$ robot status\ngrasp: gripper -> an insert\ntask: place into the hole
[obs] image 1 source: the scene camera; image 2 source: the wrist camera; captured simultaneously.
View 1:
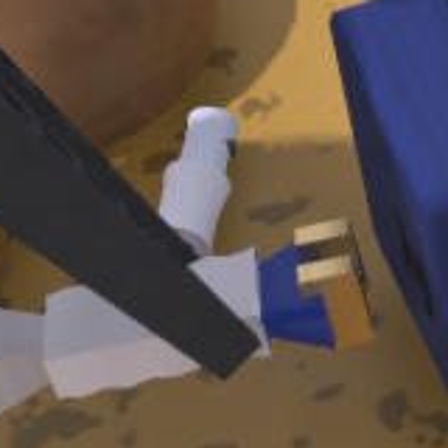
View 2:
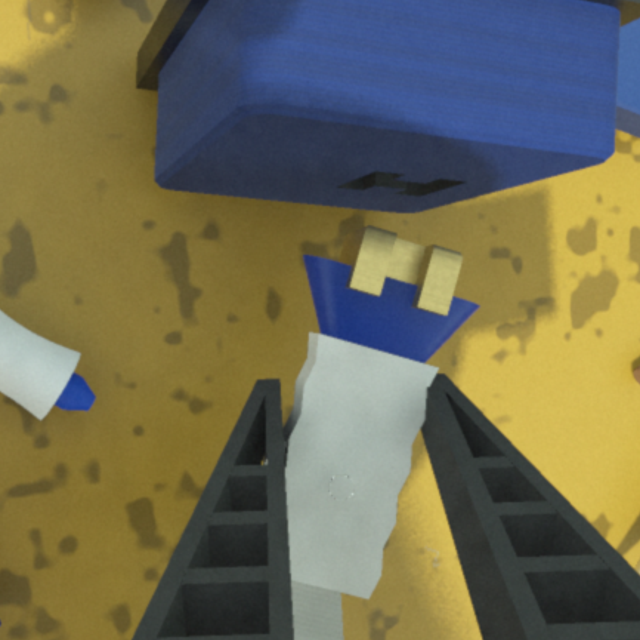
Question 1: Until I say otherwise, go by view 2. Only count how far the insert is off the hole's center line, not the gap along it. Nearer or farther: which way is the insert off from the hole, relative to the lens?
Nearer
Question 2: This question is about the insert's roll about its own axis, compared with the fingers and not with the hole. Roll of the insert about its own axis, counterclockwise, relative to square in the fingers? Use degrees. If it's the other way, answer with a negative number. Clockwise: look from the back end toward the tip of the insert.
-7
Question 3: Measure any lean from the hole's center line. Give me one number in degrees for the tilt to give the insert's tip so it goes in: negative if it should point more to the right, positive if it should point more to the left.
+13°
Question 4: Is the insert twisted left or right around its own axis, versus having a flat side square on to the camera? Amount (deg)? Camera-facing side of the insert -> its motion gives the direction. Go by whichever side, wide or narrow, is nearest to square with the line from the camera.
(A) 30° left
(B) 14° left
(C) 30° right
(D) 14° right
D
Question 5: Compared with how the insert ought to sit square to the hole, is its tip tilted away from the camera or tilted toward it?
Away from the camera
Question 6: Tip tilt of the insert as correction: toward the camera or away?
As correction, the tip should be tilted 2° toward the camera.
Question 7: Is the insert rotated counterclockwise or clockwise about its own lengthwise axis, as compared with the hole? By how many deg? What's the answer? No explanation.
11° counterclockwise
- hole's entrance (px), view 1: (415, 267)
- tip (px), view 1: (362, 278)
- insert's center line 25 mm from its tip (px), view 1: (203, 313)
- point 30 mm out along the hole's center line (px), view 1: (230, 331)
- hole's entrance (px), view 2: (399, 184)
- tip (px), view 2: (402, 242)
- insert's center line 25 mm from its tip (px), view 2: (354, 414)
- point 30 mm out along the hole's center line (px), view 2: (390, 395)
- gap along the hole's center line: 8.4 mm
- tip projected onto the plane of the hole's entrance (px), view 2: (405, 182)
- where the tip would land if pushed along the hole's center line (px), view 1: (413, 260)
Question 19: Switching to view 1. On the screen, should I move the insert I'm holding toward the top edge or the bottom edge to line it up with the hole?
bottom
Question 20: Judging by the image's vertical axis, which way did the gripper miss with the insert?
Up
